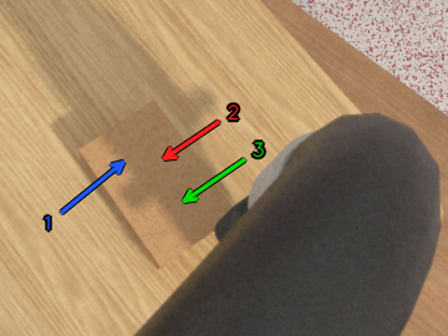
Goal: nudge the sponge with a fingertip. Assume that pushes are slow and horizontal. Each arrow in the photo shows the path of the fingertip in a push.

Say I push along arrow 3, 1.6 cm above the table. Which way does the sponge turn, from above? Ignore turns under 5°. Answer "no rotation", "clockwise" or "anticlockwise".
clockwise
